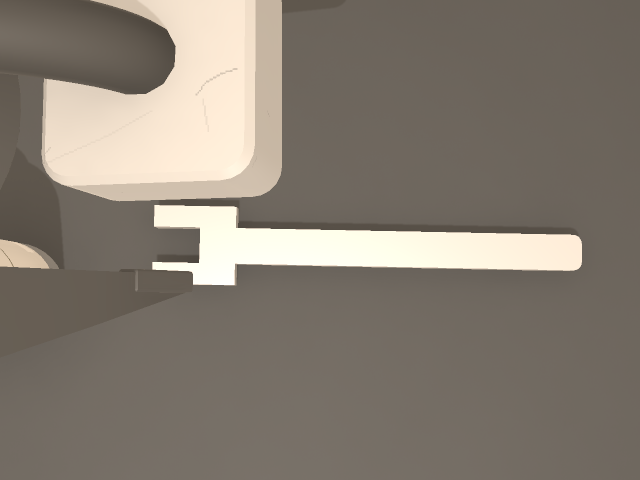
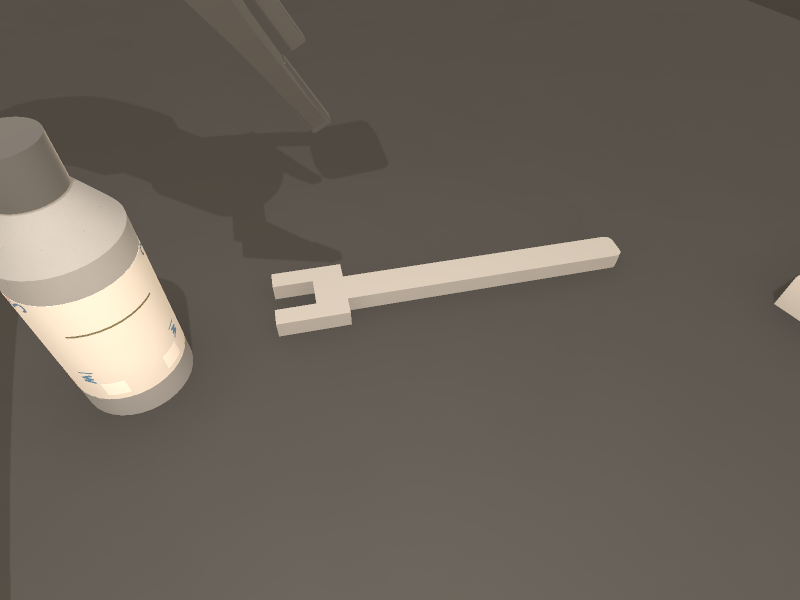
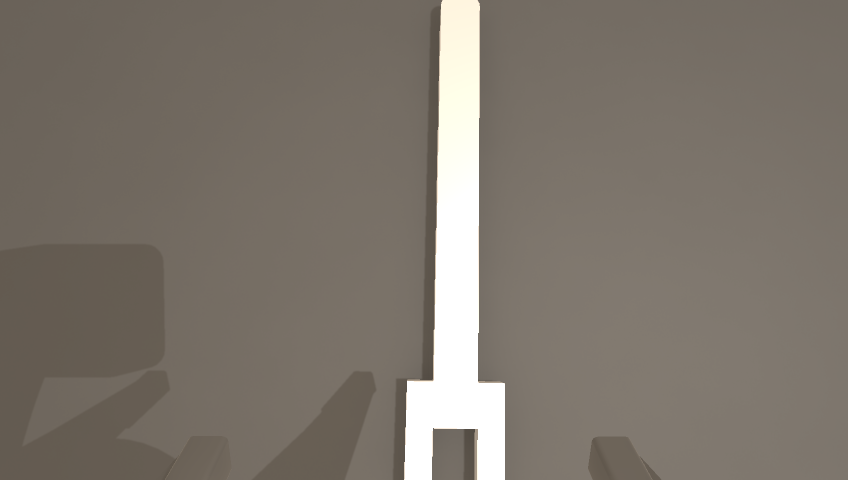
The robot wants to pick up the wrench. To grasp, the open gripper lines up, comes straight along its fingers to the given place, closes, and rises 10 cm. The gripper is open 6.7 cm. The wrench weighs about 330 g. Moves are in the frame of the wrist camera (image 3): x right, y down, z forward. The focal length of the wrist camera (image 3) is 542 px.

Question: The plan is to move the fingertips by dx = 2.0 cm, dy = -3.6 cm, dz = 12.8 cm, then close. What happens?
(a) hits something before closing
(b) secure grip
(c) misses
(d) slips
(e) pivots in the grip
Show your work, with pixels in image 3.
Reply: Open fingertips: [385, 247] and [543, 248]
Their height above the table: 0.5 cm
Way in: clear.
The fingers overlap it by 0.8 cm from their tips.
Width at the pads: 1.7 cm
Once gripped, the pads press on it head-on.
Weight: about 330 g
Center of mass: [456, 247]
The pads can hold that.
Answer: b

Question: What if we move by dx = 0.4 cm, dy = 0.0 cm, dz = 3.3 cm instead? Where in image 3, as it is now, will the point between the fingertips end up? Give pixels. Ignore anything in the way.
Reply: [430, 400]

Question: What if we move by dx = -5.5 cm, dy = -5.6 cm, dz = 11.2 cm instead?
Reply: [277, 198]

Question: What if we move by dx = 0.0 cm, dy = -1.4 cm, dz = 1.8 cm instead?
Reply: [413, 355]

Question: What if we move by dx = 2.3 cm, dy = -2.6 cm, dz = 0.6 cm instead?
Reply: [525, 309]

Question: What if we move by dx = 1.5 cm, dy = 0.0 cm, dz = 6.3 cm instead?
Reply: [466, 371]

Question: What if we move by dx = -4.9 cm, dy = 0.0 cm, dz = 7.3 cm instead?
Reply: [263, 363]
